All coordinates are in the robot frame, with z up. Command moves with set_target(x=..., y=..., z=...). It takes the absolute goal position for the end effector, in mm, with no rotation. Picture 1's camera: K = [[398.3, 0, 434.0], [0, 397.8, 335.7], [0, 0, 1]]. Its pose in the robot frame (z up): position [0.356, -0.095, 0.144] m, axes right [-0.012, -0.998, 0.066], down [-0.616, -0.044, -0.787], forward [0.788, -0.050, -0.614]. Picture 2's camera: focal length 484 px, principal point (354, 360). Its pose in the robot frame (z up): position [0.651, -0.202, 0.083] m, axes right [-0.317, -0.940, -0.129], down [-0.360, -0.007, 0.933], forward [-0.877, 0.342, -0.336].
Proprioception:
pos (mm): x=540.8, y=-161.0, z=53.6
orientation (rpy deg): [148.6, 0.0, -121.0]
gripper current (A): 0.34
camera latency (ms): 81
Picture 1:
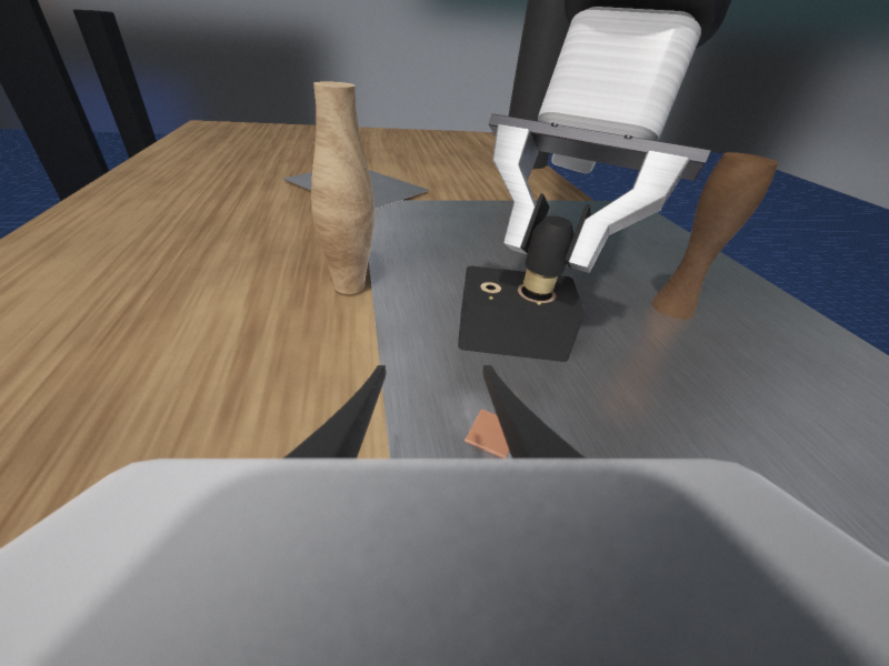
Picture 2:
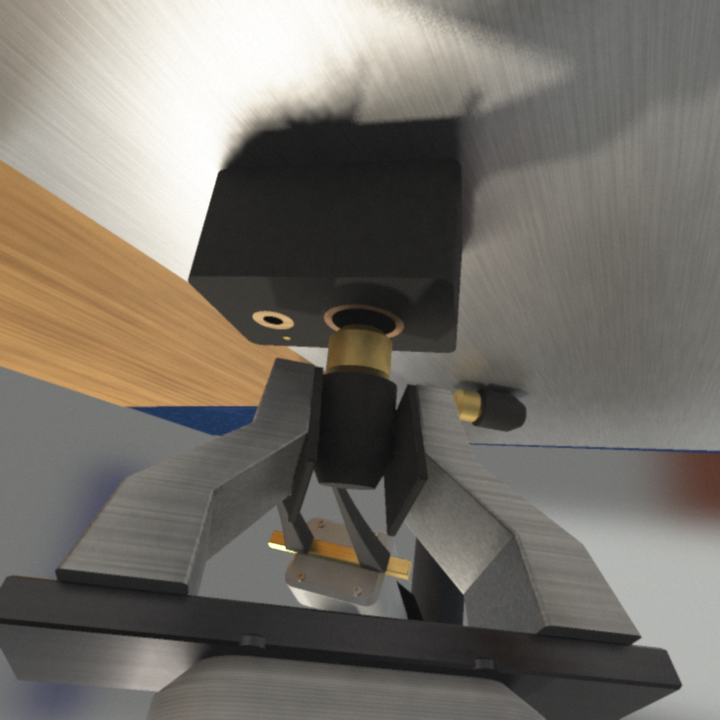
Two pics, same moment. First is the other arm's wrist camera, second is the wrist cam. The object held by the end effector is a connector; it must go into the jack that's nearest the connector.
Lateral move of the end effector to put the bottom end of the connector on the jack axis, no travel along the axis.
set_target(x=541.6, y=-161.5, z=53.6)
